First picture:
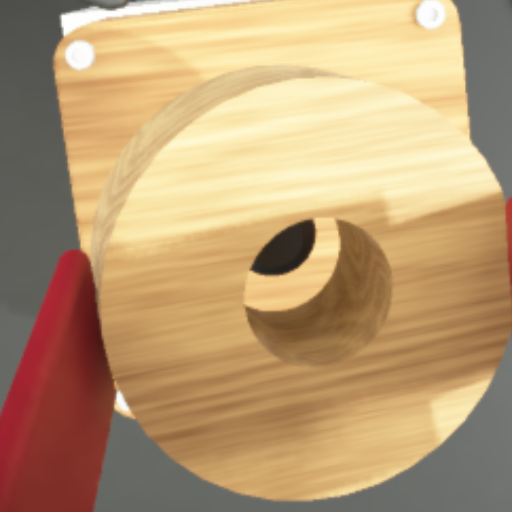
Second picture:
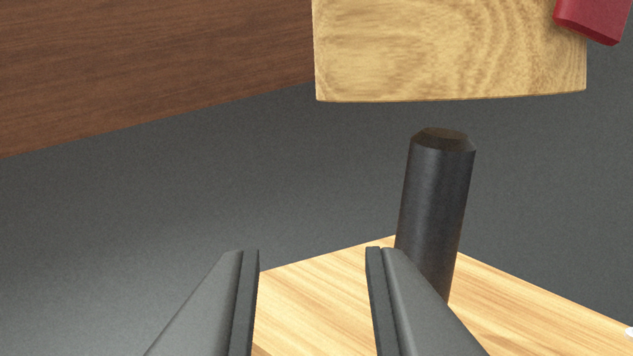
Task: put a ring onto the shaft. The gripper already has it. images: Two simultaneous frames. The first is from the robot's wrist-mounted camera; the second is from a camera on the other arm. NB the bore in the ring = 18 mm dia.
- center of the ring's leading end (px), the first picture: (276, 247)
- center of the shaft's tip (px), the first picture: (272, 237)
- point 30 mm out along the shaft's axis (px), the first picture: (274, 308)
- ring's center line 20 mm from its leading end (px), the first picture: (315, 288)
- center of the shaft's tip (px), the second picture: (445, 133)
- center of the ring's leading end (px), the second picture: (446, 94)
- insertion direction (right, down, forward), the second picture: [-0.11, 0.95, 0.29]
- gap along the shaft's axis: 8 mm
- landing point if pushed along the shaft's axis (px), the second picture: (440, 132)
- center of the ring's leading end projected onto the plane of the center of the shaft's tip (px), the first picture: (276, 232)

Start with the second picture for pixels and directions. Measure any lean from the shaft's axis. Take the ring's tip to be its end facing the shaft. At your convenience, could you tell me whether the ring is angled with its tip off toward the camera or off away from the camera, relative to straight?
Toward

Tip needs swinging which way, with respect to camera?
Away from the camera.

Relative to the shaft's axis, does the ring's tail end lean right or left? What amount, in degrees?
left, 11 degrees

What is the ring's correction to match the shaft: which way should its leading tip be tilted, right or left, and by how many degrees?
Left, 11 degrees

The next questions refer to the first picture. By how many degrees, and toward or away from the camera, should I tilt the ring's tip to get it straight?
2 degrees, toward the camera.

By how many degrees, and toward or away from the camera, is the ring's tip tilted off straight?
2 degrees, away from the camera.

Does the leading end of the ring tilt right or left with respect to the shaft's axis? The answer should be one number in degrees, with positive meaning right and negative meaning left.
-13
